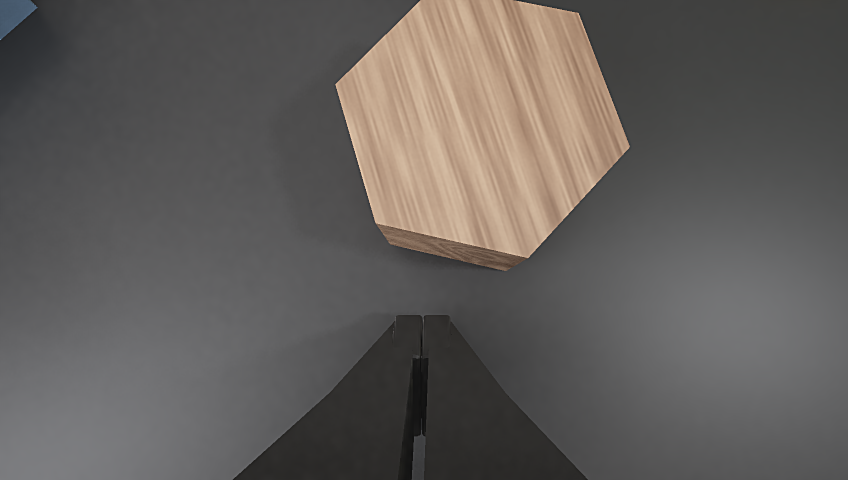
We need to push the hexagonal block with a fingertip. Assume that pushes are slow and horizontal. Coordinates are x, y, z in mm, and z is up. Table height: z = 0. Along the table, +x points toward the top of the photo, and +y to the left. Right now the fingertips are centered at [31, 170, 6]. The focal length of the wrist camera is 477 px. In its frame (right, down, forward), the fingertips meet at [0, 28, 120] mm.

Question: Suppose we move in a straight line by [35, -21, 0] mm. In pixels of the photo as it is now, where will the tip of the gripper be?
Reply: [502, 214]

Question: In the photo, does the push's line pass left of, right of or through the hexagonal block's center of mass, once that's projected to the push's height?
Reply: Right of it

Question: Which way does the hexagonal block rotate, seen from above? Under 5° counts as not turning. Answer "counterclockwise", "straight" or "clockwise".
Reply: counterclockwise

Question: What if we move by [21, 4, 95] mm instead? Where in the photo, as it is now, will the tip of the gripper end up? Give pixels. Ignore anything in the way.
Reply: [315, 125]

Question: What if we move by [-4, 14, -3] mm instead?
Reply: [369, 365]

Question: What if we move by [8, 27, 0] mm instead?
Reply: [318, 318]

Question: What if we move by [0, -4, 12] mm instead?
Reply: [439, 355]

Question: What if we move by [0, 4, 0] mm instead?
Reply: [408, 351]
